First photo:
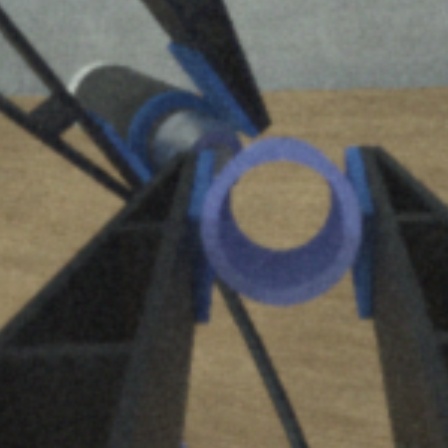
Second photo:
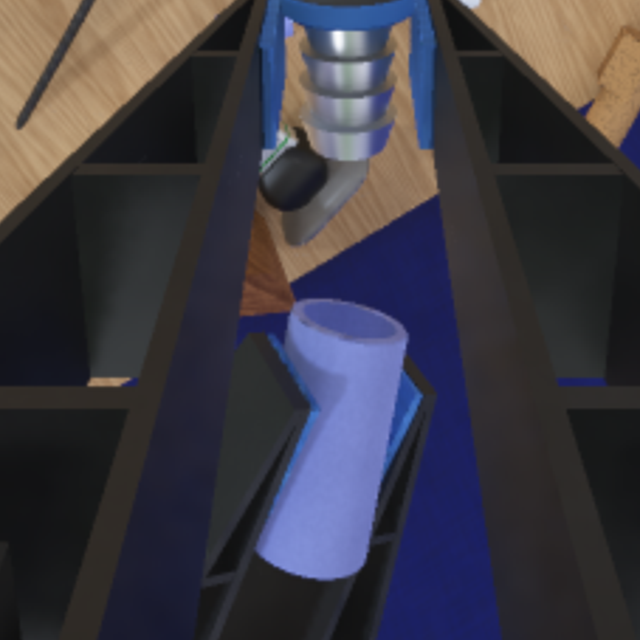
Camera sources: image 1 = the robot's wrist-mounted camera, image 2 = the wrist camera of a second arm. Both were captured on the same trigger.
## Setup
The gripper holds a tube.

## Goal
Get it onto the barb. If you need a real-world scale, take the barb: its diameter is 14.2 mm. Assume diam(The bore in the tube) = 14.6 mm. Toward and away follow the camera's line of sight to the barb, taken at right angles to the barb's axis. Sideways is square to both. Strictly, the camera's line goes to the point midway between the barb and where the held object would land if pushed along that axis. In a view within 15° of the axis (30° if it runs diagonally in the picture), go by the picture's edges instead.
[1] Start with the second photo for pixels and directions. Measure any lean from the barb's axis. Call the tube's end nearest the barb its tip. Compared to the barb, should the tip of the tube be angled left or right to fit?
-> Left.
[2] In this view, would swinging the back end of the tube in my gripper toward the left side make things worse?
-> Yes
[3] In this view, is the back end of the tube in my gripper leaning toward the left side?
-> Yes
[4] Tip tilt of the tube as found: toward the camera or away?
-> As found, the tip is tilted 20° away from the camera.
